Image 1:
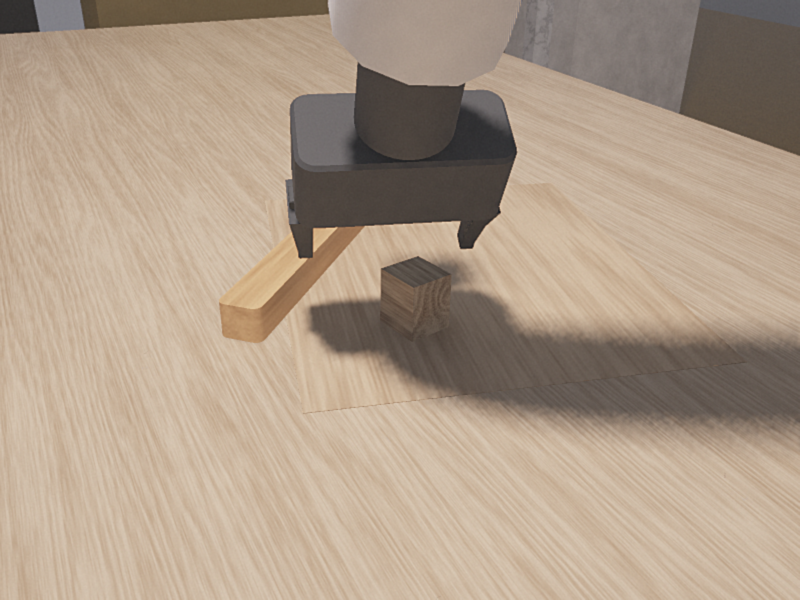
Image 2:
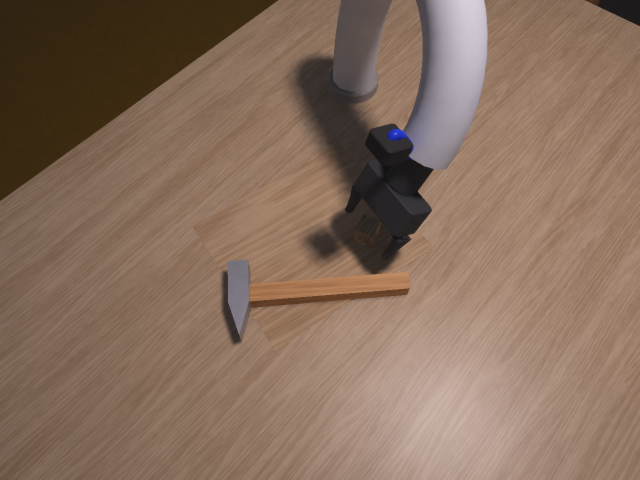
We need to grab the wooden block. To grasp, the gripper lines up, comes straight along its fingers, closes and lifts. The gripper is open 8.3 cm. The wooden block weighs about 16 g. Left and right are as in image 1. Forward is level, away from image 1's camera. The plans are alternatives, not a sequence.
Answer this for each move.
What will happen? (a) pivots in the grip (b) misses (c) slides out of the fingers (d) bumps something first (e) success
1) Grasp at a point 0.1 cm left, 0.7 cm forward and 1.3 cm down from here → c
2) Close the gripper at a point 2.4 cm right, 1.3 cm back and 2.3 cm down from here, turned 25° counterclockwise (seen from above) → e
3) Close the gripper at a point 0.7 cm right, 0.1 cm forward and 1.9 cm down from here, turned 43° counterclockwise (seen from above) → e
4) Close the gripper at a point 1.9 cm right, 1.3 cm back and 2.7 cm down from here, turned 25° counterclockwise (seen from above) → e
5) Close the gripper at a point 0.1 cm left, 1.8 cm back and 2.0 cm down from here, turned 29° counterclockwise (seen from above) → e
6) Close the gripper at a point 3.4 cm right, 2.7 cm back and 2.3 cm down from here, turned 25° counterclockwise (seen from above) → b
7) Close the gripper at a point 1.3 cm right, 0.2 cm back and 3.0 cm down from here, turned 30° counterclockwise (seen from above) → e
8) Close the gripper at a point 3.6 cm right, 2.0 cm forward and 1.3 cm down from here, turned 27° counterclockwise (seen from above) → d
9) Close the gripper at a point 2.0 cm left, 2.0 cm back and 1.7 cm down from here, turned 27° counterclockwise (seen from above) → d
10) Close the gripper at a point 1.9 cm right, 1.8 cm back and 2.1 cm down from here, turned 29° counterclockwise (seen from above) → e
